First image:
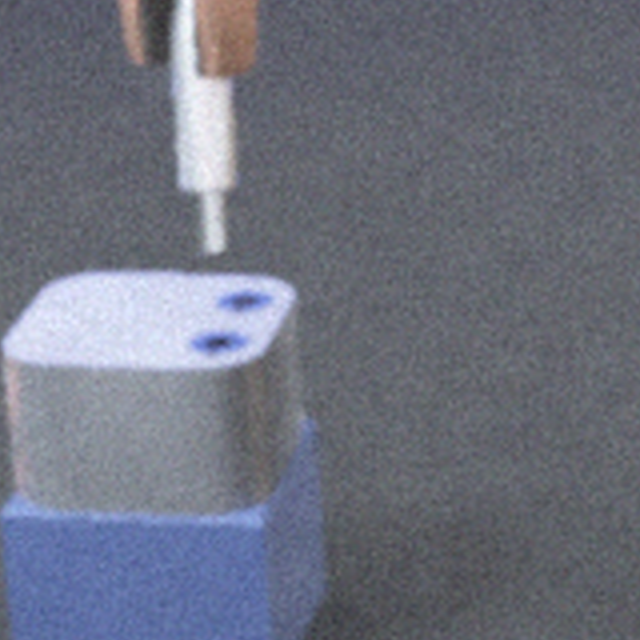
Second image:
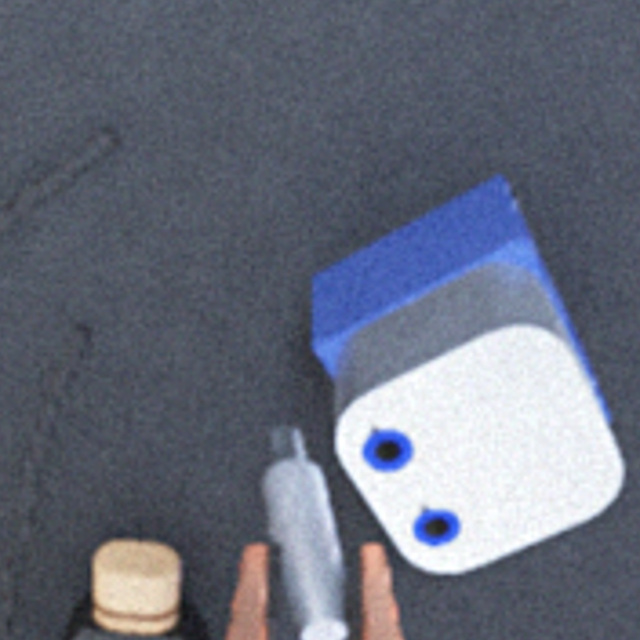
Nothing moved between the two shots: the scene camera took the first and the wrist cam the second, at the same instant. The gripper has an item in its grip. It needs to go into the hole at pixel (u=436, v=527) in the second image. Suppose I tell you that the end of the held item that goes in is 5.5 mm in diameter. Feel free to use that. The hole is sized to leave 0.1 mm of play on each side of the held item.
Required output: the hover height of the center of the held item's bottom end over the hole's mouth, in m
0.0255
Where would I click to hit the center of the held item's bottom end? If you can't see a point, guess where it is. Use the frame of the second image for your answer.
(281, 434)
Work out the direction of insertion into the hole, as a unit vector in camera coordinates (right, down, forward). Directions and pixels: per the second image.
[0.00, -0.64, 0.77]
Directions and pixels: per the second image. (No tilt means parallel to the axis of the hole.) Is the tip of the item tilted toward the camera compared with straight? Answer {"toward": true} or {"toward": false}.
{"toward": true}
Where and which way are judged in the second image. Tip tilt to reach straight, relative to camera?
10.6° away from the camera.
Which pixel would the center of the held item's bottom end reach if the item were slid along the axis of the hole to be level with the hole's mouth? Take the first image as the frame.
(223, 400)
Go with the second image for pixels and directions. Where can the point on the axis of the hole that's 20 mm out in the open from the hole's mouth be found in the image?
(445, 591)
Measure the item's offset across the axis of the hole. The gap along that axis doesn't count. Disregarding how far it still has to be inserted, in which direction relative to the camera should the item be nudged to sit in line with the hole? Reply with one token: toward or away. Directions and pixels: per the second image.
away
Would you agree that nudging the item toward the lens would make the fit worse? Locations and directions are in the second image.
Yes
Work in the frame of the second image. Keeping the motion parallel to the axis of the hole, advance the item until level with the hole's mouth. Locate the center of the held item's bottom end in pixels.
(284, 357)
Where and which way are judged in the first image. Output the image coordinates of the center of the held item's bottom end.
(214, 255)
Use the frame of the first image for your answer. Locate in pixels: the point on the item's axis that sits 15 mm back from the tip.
(207, 162)
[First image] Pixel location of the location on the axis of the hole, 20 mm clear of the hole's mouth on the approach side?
(238, 194)
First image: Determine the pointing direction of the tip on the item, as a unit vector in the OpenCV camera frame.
[0.04, 0.97, 0.24]
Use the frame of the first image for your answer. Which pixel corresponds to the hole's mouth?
(244, 301)
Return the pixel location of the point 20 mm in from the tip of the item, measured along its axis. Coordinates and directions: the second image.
(300, 522)
